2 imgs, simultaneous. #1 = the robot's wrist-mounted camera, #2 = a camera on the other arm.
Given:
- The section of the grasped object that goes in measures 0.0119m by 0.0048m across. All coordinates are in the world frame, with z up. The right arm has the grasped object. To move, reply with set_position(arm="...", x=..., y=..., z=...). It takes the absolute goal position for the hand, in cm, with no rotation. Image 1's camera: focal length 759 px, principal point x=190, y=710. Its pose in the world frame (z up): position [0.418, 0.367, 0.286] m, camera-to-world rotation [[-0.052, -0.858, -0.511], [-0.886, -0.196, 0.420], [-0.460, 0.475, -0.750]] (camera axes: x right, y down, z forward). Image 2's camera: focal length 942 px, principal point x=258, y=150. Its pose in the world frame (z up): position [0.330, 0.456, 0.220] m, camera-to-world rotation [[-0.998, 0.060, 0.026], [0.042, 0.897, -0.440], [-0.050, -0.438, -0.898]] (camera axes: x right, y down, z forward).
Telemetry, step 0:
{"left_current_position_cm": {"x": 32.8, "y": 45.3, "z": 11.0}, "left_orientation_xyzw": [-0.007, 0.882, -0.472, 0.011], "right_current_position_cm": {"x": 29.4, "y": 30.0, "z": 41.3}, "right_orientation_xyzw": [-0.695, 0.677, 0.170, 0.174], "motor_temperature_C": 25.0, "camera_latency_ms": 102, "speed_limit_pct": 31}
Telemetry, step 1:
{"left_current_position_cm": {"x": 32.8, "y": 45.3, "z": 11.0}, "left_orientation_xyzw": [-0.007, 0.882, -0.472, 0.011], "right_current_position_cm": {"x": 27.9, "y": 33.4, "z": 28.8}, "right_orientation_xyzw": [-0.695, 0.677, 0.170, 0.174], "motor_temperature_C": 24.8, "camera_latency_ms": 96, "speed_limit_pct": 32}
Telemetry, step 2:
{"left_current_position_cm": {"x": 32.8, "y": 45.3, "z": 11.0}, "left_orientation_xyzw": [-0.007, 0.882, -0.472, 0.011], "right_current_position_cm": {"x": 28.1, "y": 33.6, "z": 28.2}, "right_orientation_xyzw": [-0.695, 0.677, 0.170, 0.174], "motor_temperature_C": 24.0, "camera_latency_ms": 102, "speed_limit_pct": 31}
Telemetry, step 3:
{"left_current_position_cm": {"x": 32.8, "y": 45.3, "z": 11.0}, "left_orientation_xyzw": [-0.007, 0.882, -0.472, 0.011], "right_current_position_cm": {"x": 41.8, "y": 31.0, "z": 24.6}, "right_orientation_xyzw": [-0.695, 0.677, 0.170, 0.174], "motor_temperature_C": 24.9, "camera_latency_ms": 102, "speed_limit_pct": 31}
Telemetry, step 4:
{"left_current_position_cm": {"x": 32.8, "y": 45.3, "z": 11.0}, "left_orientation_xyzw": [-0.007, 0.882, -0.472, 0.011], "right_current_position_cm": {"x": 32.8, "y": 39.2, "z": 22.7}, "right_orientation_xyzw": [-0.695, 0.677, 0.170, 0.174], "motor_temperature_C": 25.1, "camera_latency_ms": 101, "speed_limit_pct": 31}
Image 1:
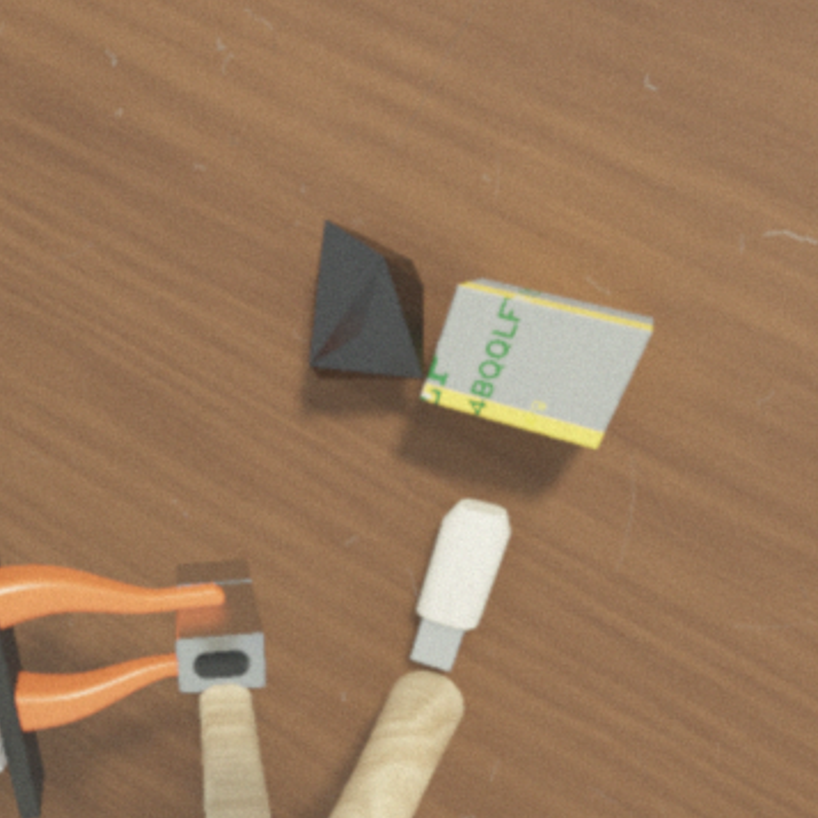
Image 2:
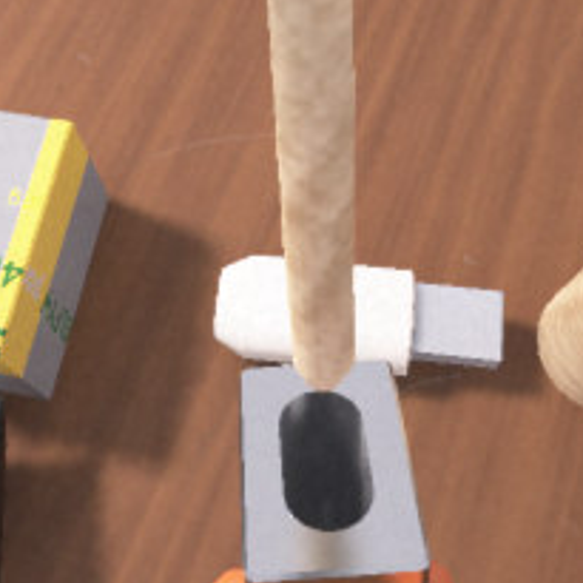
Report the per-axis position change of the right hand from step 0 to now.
{"x": 3.4, "y": 9.2, "z": -18.6}
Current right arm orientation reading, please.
[-0.695, 0.677, 0.170, 0.174]
